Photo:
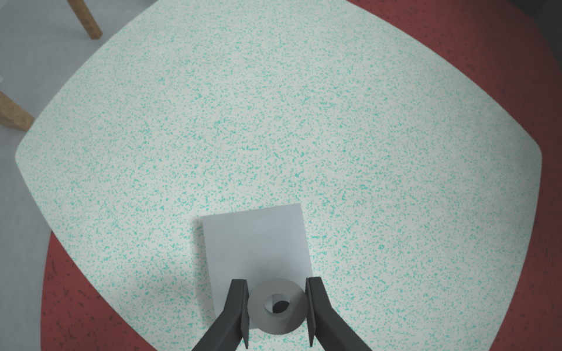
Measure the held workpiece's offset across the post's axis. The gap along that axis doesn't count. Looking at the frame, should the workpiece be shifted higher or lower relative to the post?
Lower
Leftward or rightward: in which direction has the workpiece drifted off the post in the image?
Leftward
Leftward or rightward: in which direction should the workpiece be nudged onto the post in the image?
Rightward
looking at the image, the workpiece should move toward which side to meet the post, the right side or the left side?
the right side
